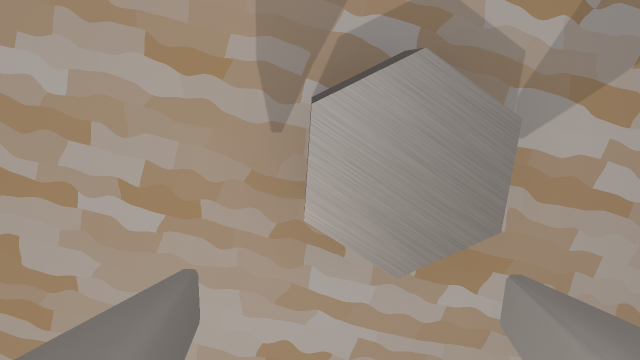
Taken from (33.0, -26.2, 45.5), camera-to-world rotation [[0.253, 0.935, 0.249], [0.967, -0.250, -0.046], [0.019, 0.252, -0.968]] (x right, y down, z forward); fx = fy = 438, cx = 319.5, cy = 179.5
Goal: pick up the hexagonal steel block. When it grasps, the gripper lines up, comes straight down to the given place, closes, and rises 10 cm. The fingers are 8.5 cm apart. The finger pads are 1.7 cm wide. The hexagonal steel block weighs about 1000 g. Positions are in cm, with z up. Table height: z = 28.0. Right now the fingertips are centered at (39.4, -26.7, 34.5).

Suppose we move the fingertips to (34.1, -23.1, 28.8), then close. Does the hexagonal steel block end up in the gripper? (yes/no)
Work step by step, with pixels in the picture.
Open fingertips: (286, 69) and (512, 75)
Their height above the table: 0.8 cm
Way in: clear.
The fingers overlap it by 2.4 cm from their tips.
They meet a corner or a slope.
That's too steep for friction to hold.
Answer: no
